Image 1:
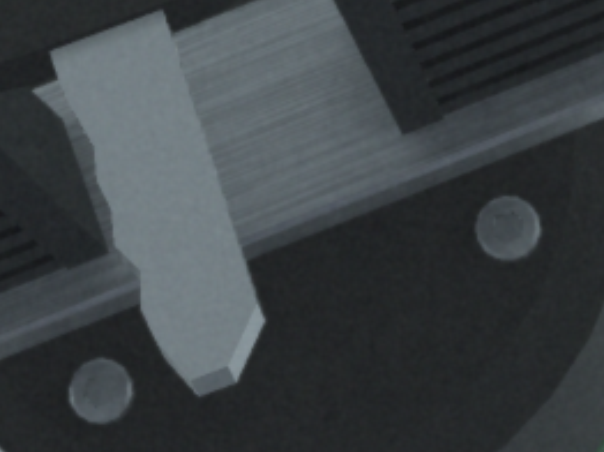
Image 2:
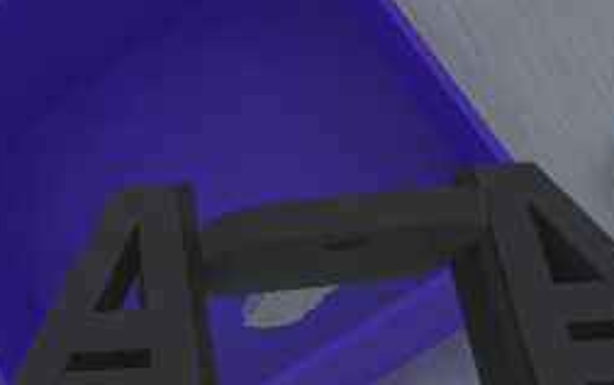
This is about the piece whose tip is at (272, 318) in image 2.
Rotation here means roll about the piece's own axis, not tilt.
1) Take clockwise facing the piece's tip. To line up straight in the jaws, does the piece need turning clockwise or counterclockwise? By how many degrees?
2° counterclockwise

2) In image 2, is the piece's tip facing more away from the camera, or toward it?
Away

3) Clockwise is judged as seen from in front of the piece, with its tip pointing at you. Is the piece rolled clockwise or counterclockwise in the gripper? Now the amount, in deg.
2° clockwise
